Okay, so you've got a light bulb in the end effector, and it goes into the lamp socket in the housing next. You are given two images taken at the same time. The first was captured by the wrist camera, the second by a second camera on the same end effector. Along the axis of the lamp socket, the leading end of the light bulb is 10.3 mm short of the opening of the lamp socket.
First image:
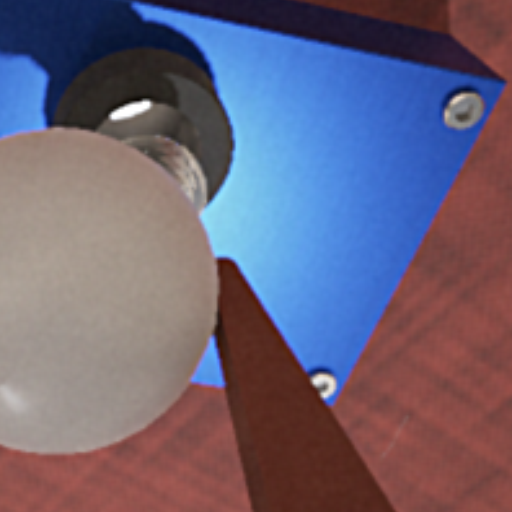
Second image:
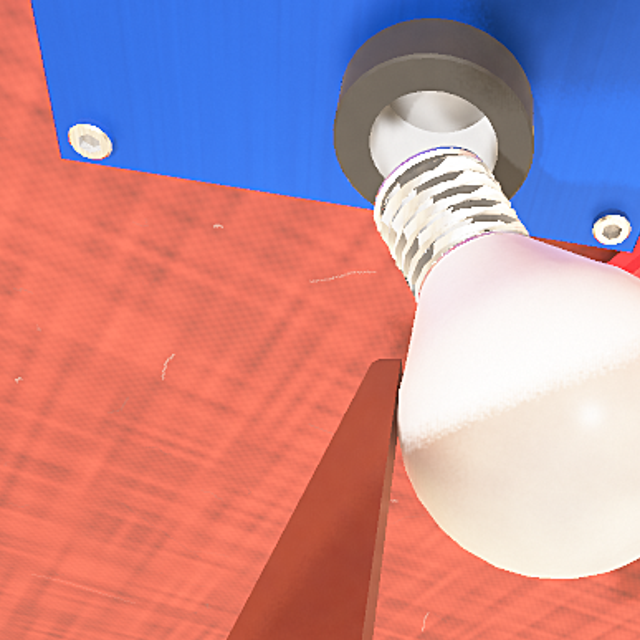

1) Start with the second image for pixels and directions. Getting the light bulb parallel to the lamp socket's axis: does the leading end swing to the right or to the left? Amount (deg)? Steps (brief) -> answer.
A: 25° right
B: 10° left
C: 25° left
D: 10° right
Leading end at [430, 193]
50 mm back along its center line: [604, 500]
If it were straight, that would be at [403, 507]
The difference has a component of 205.0 px to the right
At about 9.53 px/mm, that's 205.0 / 9.53 = 21.5 mm
Its back end leans asin(21.5 / 50) = 25° that way, so its leading end points to the left
Answer: A

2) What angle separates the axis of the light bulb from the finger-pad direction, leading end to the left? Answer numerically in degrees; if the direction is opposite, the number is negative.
25

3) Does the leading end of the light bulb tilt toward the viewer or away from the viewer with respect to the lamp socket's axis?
Toward
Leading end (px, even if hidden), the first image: [152, 188]
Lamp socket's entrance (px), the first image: [144, 157]
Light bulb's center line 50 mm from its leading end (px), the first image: [12, 336]
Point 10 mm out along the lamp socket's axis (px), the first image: [152, 187]
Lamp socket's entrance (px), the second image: [433, 148]
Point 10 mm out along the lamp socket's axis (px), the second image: [430, 193]
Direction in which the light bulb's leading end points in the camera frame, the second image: [-0.42, -0.78, 0.47]
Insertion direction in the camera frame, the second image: [0.00, -0.78, 0.63]
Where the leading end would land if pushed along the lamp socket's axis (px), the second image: [434, 148]
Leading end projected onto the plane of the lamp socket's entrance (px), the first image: [143, 158]
